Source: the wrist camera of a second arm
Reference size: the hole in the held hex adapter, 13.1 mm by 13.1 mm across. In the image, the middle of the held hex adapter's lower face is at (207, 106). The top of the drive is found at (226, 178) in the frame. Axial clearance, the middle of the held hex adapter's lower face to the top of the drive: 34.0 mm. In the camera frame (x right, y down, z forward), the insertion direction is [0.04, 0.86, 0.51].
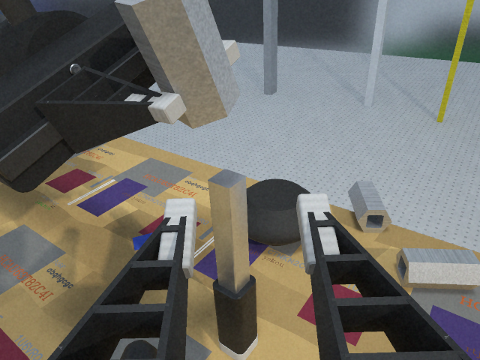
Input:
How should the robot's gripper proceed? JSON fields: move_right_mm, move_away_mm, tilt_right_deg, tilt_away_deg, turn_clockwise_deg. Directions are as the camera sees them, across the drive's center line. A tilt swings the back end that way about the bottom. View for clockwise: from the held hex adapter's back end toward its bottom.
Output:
{"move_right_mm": 5.6, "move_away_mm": 0.5, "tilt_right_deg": 16, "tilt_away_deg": 13, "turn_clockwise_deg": -17}
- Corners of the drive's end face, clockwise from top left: (206, 180), (224, 168), (246, 176), (229, 188)
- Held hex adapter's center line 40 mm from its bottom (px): (163, 5)
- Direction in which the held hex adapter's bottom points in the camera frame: [0.30, 0.68, 0.67]
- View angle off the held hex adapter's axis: 60°
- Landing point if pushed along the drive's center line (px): (214, 179)
